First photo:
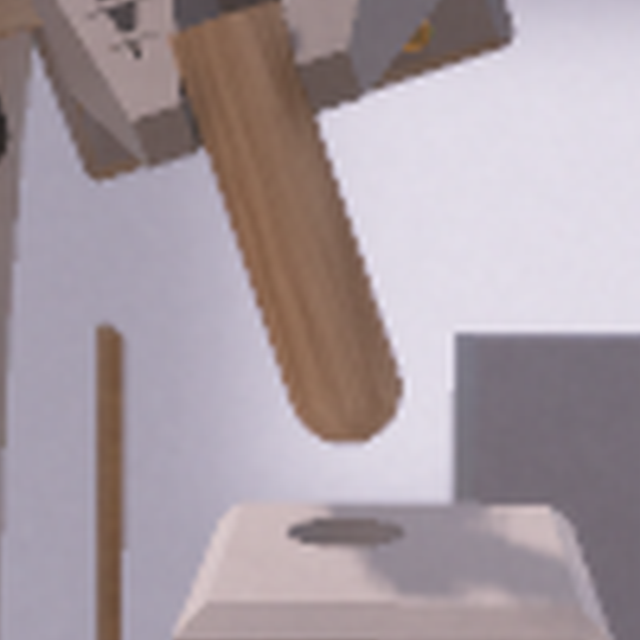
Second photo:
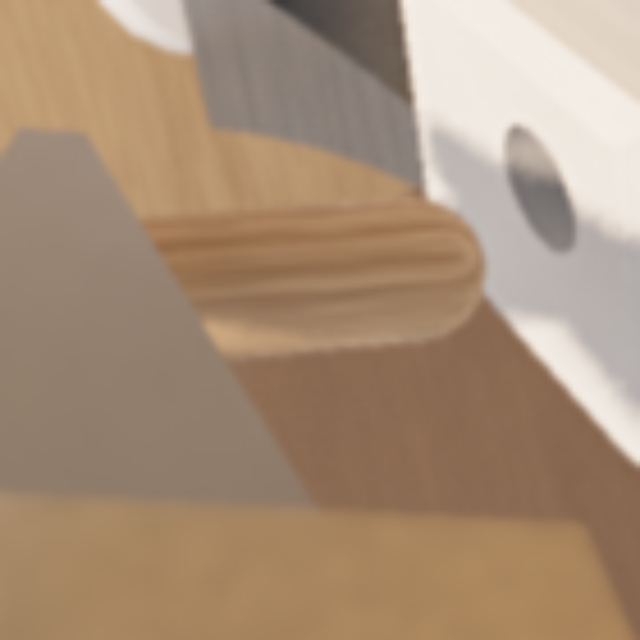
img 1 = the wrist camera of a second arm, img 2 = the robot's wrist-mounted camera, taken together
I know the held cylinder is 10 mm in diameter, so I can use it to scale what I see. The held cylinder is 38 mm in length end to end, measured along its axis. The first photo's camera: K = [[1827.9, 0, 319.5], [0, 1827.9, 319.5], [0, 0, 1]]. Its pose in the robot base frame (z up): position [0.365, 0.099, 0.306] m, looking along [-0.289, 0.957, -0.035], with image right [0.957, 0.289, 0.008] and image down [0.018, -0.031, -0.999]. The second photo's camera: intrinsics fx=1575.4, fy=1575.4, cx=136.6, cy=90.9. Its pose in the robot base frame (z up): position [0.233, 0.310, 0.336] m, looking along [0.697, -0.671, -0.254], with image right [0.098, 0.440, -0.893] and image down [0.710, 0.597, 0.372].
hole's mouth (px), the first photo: (345, 532)
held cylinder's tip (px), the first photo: (362, 440)
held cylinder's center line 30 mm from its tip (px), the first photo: (254, 112)
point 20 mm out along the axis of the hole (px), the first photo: (346, 301)
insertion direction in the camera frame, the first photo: [0.00, 0.99, 0.14]
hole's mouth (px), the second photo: (538, 189)
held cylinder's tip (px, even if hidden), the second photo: (475, 262)
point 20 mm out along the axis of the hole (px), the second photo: (290, 282)
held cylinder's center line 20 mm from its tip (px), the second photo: (214, 285)
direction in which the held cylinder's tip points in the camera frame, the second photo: [0.95, -0.04, 0.31]
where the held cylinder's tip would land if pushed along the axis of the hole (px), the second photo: (565, 228)
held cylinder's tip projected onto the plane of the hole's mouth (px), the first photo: (362, 522)
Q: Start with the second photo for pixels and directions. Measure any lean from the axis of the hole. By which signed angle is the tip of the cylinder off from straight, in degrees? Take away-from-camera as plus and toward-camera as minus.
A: +12°
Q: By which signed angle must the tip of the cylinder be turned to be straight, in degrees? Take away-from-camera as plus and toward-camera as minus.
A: -12°
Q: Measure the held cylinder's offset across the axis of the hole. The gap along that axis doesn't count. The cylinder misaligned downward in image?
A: Yes
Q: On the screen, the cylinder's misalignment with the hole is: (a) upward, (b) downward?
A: (b) downward
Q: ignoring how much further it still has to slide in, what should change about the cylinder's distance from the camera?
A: make it farther
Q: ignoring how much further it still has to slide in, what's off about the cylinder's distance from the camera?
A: it's too close
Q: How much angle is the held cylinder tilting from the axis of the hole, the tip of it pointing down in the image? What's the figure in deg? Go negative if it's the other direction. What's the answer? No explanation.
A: 14
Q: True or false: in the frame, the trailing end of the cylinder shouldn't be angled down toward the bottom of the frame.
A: False
